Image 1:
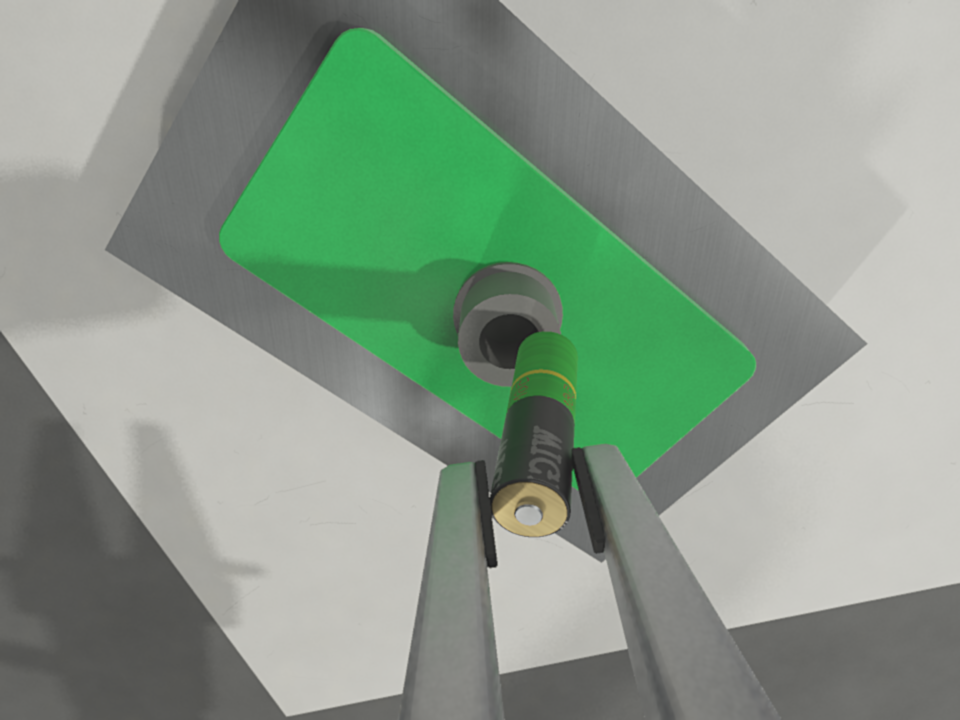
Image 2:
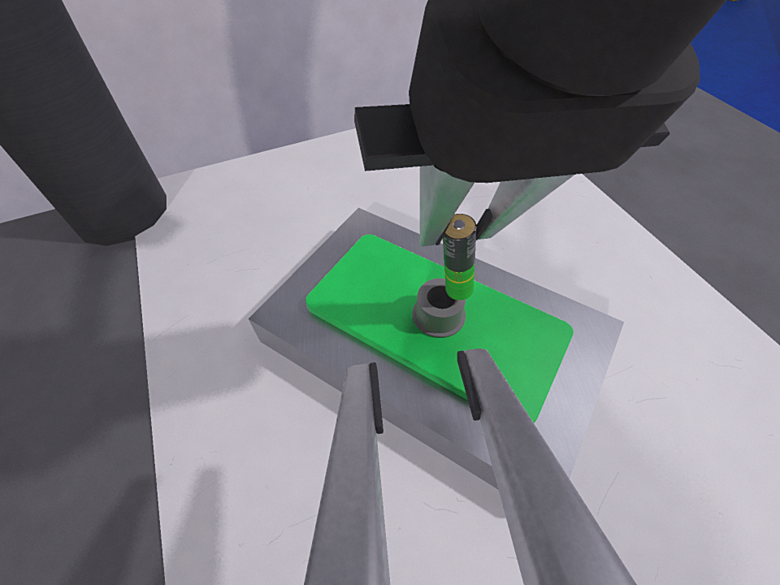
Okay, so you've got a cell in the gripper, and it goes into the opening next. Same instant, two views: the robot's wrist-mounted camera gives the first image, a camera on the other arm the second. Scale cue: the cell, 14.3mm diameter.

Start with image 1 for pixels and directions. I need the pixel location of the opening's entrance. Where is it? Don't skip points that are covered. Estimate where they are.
(509,342)
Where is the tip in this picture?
(547,356)
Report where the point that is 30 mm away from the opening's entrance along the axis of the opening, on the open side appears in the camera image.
(514,407)
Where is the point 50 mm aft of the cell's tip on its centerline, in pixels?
(529,510)
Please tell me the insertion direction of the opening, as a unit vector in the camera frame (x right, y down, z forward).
[0.00, -0.47, 0.88]
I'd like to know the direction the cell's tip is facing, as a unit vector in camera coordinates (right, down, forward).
[0.14, -0.53, 0.83]
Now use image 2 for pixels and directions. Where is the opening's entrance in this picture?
(441,297)
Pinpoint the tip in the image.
(459,288)
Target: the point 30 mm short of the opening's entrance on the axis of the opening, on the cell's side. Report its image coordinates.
(446,259)
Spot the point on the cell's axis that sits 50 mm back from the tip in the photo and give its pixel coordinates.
(459,226)
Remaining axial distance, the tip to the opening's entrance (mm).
6.6 mm
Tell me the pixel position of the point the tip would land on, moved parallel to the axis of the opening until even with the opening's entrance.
(458,296)
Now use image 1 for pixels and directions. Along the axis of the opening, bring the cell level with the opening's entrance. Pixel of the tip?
(545,343)
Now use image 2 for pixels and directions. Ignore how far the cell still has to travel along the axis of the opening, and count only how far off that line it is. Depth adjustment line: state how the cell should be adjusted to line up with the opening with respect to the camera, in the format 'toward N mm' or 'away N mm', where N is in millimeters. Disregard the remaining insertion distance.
toward 2.5 mm
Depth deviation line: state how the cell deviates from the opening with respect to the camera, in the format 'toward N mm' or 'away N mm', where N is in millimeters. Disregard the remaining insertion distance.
away 2.5 mm
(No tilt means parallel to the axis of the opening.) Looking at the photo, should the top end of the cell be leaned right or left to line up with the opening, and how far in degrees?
Right, 6°
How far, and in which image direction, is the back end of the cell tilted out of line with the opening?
6° to the left
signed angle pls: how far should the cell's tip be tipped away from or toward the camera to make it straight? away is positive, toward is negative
-7°
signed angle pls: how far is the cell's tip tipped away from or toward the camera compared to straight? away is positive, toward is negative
+7°
